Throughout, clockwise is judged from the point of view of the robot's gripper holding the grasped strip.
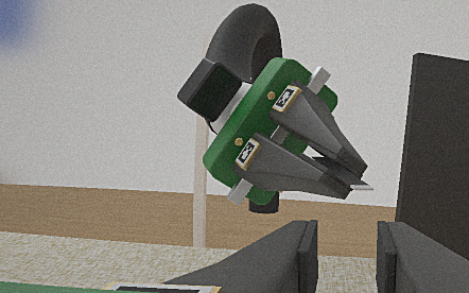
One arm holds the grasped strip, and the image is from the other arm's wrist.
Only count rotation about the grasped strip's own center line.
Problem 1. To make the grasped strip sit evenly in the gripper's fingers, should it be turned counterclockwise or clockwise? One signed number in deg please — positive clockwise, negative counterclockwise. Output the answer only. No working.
-31
